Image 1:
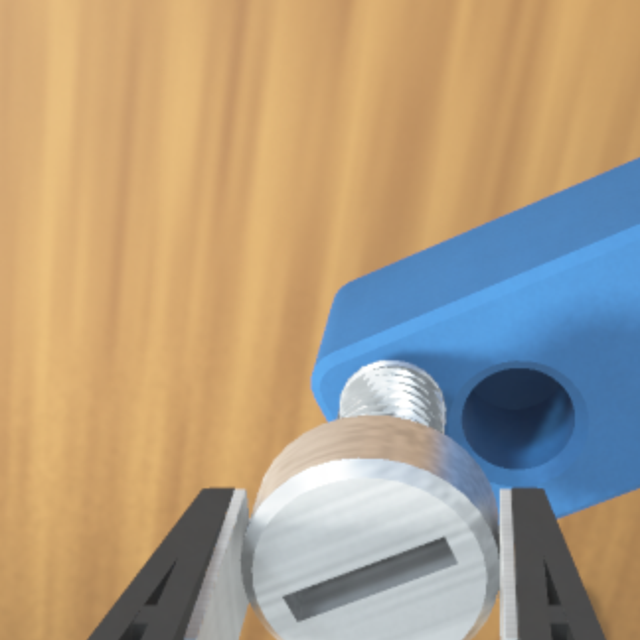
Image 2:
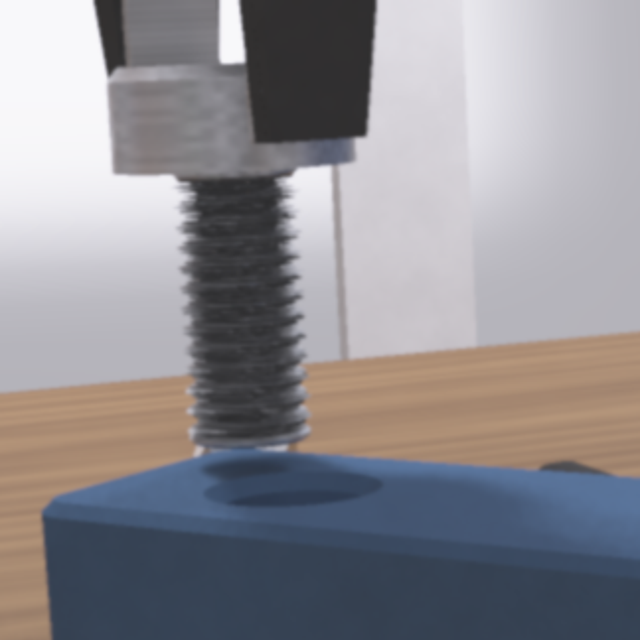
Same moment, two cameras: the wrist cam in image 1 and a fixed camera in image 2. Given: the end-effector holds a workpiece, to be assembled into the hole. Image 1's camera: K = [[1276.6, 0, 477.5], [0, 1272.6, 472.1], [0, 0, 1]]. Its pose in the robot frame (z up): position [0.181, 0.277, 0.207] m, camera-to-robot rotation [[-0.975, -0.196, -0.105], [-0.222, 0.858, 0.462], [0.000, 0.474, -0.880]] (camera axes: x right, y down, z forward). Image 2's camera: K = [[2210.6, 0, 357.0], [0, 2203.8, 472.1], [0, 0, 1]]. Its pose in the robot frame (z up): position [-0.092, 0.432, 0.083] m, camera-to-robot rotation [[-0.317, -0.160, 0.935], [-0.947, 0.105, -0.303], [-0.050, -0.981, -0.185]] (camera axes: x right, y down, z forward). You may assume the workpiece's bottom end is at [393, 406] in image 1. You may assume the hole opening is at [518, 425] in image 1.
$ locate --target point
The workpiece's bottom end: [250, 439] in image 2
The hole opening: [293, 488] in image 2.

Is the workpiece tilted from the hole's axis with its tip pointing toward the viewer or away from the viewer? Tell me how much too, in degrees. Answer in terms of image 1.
0°

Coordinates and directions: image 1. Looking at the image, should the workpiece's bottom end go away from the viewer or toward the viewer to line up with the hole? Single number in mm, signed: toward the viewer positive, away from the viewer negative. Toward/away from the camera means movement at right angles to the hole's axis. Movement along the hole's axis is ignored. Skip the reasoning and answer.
-4.0

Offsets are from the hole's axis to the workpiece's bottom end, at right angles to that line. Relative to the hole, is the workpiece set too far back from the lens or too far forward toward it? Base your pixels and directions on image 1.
Too far forward toward the lens, 4.0 mm.

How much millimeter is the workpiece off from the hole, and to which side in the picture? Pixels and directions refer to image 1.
18.9 mm to the left
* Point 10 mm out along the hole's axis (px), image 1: [520, 455]
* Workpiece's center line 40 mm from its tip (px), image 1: [374, 547]
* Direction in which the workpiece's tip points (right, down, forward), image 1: [0.00, -0.47, 0.88]
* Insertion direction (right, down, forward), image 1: [0.00, -0.47, 0.88]
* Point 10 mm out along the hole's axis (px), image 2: [288, 405]
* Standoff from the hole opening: 3.1 mm
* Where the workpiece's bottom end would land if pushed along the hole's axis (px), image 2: [252, 462]
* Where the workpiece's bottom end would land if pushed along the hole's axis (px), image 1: [394, 397]

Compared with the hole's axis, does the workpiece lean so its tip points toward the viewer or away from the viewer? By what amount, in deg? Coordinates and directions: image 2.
0°

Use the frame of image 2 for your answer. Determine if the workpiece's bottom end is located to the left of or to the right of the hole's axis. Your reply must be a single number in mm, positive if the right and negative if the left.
-4.9

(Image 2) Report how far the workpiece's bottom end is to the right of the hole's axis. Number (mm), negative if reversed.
-4.9
